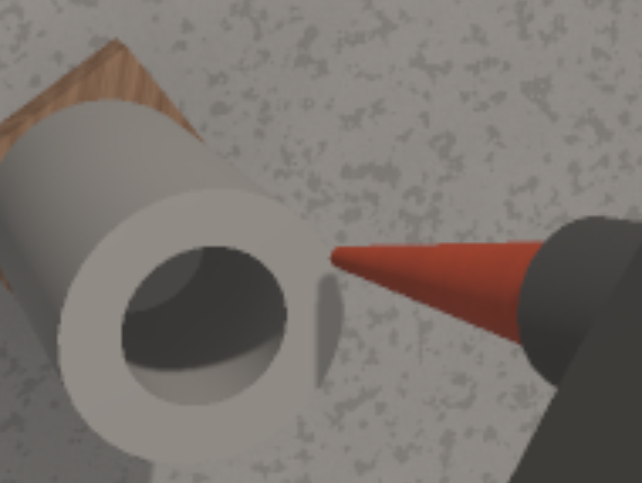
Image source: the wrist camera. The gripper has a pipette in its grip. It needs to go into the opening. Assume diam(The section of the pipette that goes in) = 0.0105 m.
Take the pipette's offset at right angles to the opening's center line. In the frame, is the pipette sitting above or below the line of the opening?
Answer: Above
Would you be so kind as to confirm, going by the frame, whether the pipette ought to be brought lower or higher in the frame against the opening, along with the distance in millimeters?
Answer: Lower, 6.0 mm
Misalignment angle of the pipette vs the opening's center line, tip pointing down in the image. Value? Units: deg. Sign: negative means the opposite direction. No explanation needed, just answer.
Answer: 4
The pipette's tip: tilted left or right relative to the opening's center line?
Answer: left
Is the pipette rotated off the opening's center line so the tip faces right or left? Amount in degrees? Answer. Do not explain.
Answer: left, 15°
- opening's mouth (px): x=205, y=326
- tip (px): x=339, y=257
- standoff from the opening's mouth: 2.9 mm
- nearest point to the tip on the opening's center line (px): x=211, y=333
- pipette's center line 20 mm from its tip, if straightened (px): x=396, y=301
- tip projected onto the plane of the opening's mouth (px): x=332, y=251
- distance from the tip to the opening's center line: 13.8 mm
